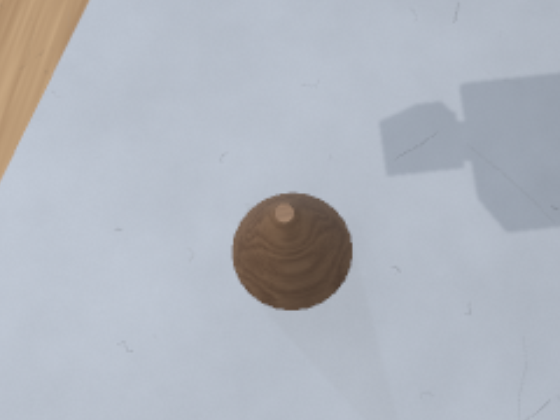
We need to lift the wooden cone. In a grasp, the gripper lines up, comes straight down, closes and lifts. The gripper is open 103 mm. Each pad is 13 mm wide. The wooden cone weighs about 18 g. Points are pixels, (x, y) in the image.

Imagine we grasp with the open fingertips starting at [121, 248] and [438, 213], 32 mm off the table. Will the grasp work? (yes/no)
yes
